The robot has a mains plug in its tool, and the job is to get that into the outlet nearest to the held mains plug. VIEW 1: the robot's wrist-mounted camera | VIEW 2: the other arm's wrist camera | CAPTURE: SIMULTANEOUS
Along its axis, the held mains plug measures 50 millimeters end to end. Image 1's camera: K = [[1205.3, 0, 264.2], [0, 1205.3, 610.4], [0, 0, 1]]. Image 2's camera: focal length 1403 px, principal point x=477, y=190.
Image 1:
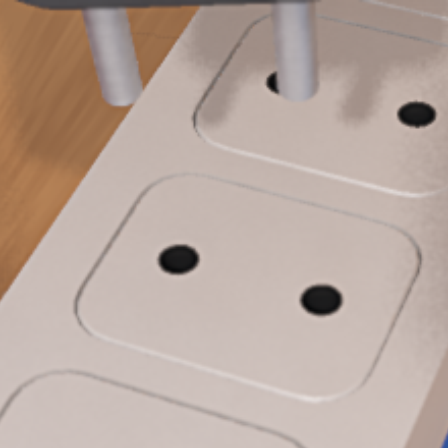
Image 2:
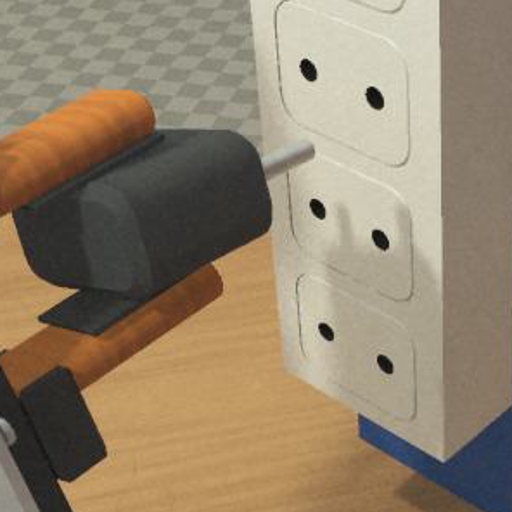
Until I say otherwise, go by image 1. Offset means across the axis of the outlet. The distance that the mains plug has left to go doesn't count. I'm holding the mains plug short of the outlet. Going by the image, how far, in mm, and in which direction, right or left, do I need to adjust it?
2.9 mm, right
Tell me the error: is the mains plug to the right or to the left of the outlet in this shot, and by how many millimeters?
To the left, 2.9 millimeters
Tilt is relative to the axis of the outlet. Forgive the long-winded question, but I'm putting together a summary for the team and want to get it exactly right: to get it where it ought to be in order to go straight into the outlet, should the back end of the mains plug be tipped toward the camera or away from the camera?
Away
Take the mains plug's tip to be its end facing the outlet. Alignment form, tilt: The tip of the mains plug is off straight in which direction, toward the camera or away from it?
The tip is off straight by 4.1° away from the camera.
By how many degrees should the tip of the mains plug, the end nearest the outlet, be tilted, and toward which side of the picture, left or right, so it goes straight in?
3.1° to the left
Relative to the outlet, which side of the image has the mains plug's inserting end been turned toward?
Right
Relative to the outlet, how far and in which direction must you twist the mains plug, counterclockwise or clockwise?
Twist it 19.0° clockwise.
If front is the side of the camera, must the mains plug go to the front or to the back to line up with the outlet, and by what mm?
To the front, 4.4 mm.
